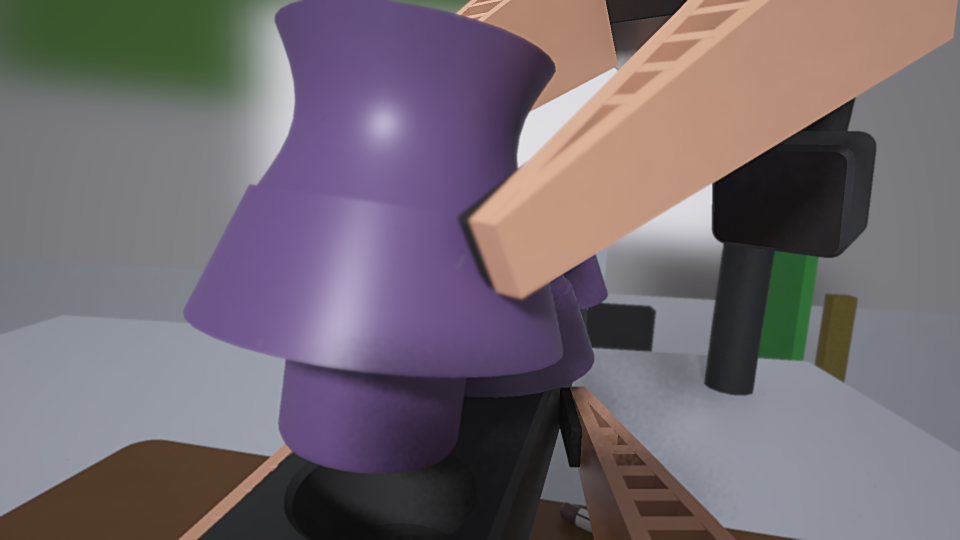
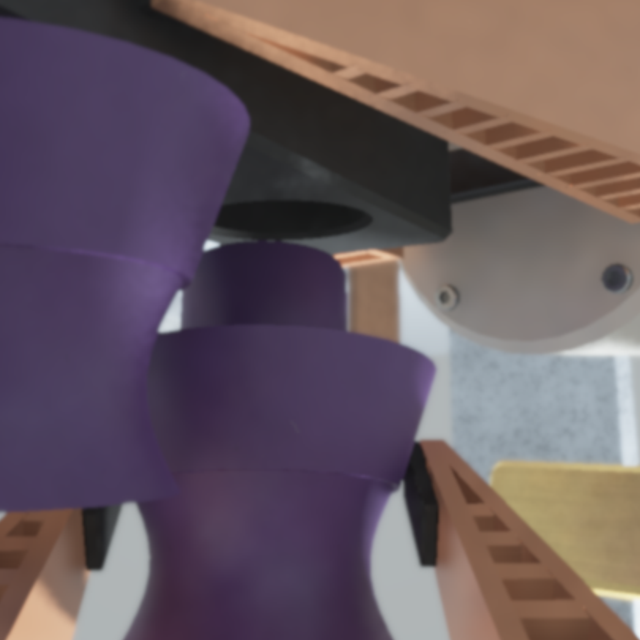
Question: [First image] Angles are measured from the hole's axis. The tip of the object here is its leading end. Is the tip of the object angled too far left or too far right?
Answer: Too far left
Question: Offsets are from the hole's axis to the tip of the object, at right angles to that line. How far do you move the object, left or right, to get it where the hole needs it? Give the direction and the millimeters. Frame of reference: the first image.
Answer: 2.2 mm right
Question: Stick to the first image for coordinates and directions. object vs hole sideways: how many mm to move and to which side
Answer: 2.2 mm, right
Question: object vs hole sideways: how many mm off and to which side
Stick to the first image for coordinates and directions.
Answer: 2.2 mm, left
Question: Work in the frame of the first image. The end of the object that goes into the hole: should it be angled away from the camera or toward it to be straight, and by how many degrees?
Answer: Away from the camera, 6.9°
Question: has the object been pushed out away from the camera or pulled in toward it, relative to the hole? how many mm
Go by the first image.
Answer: pushed out away from the camera, 1.4 mm
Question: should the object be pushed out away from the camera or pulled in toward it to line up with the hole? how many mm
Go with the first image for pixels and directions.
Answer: pulled in toward the camera, 1.4 mm
